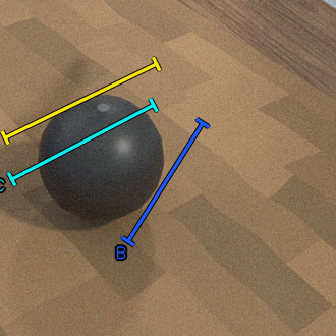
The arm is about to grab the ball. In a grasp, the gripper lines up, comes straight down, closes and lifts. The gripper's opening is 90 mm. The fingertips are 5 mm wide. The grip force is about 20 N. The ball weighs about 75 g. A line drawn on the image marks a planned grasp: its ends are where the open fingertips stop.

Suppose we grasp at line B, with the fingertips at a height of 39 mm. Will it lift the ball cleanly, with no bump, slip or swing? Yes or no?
No
